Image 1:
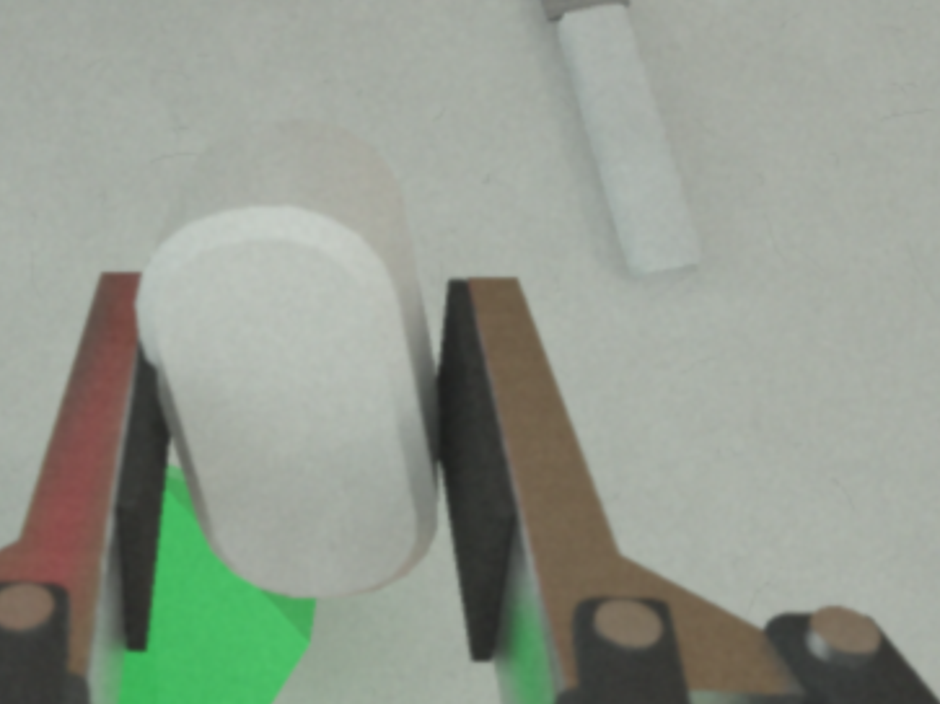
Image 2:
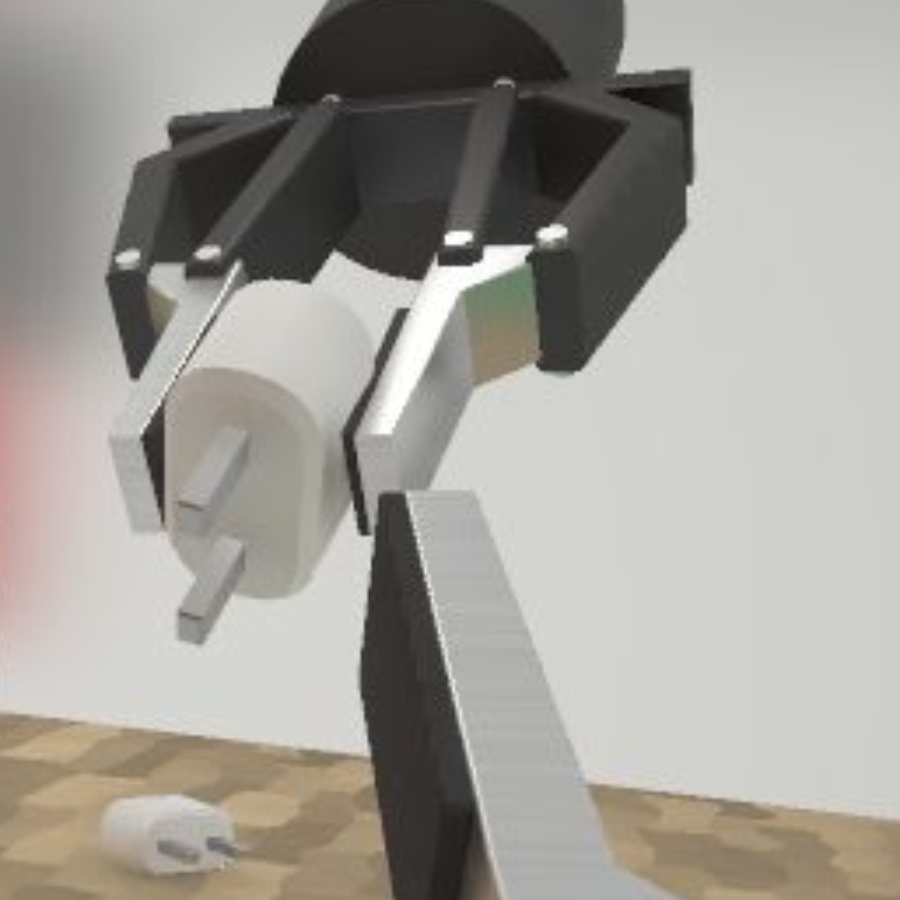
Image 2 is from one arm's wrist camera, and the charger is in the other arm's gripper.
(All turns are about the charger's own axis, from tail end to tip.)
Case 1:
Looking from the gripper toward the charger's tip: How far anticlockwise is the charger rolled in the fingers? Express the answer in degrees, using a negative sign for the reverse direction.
+13.8
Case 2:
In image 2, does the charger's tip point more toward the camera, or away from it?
Toward
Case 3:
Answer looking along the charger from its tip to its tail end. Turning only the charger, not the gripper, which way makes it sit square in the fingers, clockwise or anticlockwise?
Anticlockwise
